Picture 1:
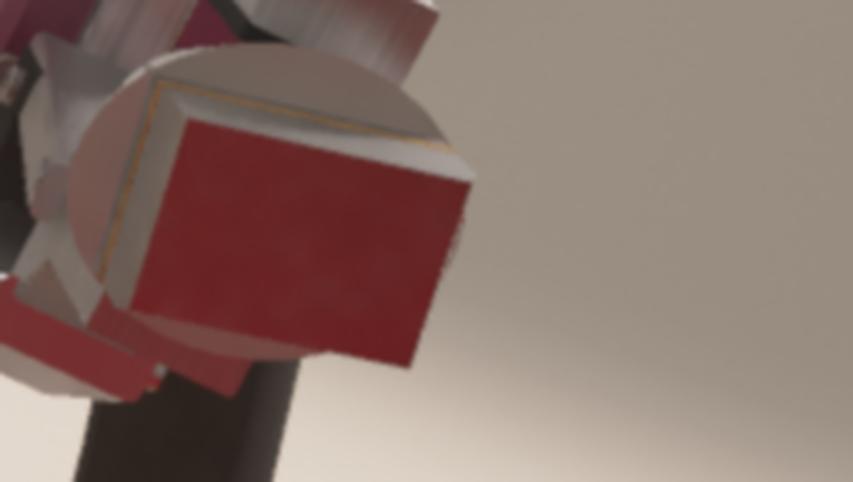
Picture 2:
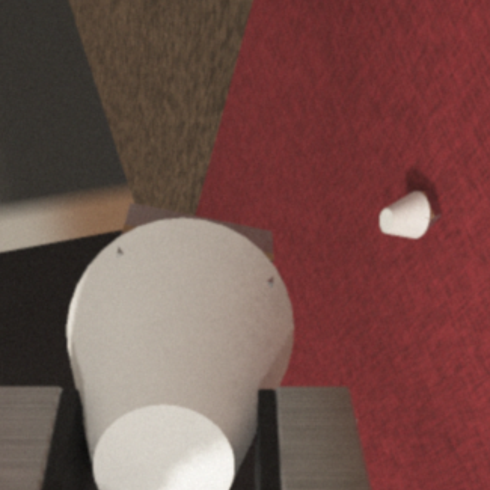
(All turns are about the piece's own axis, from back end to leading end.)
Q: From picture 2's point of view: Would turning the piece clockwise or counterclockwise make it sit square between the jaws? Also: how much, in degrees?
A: counterclockwise, 12°
